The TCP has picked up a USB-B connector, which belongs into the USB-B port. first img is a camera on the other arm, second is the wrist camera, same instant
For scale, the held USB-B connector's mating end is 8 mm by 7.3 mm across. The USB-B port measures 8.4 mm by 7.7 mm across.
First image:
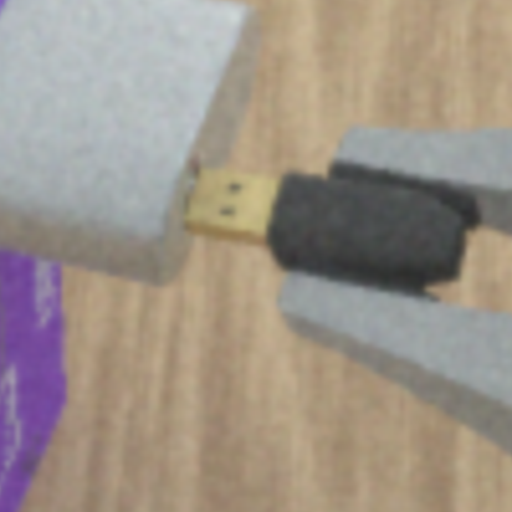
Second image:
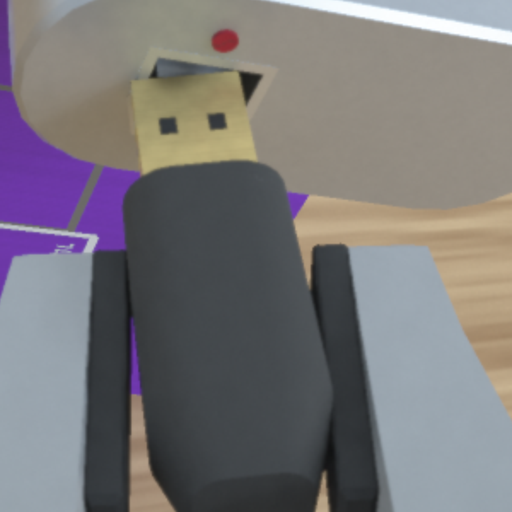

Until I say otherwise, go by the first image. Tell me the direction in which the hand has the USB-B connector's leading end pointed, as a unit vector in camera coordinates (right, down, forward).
[-0.92, -0.14, 0.36]
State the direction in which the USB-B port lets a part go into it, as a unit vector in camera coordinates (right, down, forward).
[-0.95, -0.20, 0.25]
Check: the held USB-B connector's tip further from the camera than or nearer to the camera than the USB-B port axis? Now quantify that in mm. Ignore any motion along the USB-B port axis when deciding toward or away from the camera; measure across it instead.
Further, 0.1 mm
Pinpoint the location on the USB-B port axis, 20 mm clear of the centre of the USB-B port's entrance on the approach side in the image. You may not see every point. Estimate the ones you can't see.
(338, 230)
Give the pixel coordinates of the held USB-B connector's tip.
(196, 205)
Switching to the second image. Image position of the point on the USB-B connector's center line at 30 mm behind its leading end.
(238, 428)
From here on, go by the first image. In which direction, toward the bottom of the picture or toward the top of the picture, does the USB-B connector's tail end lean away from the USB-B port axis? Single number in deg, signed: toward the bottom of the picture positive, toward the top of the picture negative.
-3
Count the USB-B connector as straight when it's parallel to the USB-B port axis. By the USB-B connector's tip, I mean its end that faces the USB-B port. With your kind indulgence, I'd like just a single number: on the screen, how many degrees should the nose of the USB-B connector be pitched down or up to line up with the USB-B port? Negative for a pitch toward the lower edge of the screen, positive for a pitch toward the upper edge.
+3°
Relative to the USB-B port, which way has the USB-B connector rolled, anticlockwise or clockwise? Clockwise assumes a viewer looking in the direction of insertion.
Anticlockwise
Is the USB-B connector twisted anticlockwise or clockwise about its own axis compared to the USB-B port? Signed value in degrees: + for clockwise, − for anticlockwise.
-20
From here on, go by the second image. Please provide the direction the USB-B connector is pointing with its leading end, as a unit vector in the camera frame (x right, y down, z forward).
[-0.10, -0.69, 0.71]
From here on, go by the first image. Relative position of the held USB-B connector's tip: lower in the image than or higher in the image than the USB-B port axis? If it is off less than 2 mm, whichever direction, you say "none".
none
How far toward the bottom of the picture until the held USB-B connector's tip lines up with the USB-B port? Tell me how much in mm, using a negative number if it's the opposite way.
-0.9
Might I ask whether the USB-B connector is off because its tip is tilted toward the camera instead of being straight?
No
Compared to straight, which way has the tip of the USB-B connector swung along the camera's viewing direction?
Away from the camera
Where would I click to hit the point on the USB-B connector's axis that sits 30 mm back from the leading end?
(413, 241)
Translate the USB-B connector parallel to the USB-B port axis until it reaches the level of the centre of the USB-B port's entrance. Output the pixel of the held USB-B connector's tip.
(192, 204)
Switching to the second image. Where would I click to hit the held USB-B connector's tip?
(185, 110)
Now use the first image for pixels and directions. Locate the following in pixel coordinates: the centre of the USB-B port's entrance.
(193, 197)
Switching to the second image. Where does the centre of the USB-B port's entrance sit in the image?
(194, 100)
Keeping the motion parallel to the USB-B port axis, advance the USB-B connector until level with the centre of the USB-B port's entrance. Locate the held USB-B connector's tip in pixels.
(184, 105)
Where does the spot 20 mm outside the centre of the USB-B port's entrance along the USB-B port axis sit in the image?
(228, 318)
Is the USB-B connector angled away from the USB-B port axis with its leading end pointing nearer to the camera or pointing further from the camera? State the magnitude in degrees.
Further, 7 degrees
